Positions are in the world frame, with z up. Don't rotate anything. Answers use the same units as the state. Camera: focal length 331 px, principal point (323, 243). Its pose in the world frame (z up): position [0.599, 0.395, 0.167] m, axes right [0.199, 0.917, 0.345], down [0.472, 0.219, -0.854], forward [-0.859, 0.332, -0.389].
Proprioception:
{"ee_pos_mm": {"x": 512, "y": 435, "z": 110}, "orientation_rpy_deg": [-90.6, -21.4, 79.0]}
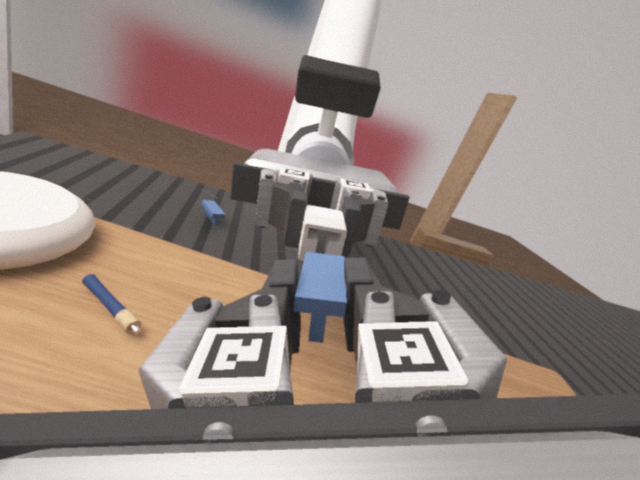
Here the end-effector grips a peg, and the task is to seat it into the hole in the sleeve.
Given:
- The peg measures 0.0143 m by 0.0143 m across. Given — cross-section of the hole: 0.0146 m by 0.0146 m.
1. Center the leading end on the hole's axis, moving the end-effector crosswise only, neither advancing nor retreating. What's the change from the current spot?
{"x": 0, "y": 0, "z": 0}
